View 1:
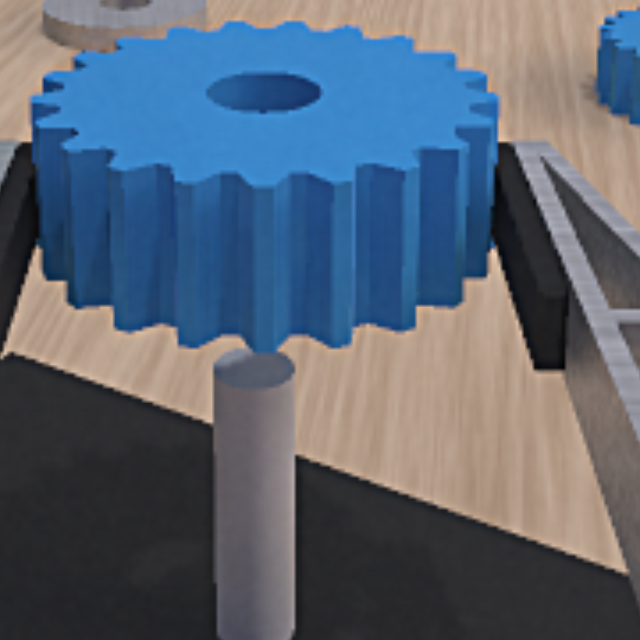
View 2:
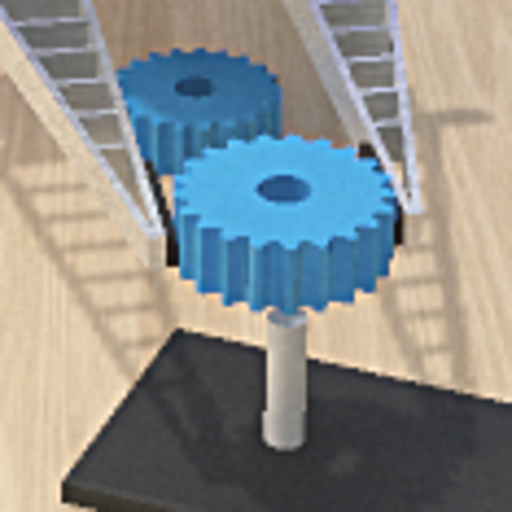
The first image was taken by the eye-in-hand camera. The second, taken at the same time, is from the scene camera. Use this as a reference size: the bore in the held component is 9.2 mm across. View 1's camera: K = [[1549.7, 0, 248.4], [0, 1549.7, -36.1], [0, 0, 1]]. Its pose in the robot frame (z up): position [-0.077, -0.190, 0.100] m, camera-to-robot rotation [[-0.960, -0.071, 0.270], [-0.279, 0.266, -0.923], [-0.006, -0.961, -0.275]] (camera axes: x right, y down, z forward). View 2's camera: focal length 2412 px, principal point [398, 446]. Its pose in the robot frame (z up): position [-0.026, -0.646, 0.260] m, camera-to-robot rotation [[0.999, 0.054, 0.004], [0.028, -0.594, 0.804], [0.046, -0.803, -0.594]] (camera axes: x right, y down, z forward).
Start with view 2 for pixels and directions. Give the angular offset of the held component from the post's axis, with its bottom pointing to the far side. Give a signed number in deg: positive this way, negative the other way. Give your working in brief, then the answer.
If it were straight, the held component would be seen about 58° from end-on
It's seen about 58° from end-on
Its tail end leans 58 - 58 = 0°
Answer: 0

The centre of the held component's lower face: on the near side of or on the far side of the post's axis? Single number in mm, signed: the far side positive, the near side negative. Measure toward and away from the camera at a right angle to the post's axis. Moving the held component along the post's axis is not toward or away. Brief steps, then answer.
View 2: bottom at [282, 254], post at [287, 316]
View 1: bottom at [265, 237], post at [254, 367]
Let g be the gap along the axis, d the offset away from view 2's camera, and s the offset to the right in view 2
s ≈ -1.0 mm
In view 2 it looks 10.3 mm out along the axis: 0.83 g + 0.55 d = 10.3
In view 1 it looks 10.3 mm out along the axis: 0.86 g - 0.5 d + 0.12 s = 10.3
Solving: g = 12.3 mm, d = 0.2 mm
Answer: +0.2
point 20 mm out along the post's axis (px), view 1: [252, 147]
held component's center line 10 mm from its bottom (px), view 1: [264, 122]
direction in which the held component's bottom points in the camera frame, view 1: [0.01, 0.96, 0.27]
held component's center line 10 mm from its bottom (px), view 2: [284, 203]
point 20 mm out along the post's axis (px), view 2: [289, 215]
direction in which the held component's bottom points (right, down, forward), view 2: [-0.05, 0.80, 0.60]
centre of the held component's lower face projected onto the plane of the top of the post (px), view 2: [281, 315]
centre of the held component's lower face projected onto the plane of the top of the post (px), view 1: [265, 370]

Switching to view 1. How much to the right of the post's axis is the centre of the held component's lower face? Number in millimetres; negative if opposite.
+1.0
